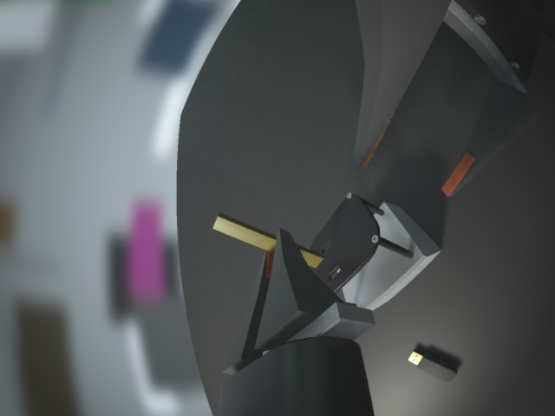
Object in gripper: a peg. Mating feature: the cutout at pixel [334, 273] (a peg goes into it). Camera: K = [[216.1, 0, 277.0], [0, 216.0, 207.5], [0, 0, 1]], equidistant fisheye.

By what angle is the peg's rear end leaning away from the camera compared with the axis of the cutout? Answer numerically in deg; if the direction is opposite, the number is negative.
1
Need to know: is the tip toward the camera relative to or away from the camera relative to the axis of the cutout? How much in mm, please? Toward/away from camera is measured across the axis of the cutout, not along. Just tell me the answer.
Away, 10 mm
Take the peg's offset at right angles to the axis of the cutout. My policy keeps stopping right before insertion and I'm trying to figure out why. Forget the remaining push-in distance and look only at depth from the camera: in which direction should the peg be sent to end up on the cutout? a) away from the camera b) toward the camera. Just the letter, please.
b
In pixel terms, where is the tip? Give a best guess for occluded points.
[319, 261]
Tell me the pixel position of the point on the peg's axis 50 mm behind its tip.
[252, 235]
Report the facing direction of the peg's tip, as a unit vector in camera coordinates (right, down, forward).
[0.89, 0.39, 0.23]
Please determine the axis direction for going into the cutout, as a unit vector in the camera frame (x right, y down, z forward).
[0.89, 0.37, 0.25]
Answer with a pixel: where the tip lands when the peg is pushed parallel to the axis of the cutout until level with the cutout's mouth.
[328, 264]
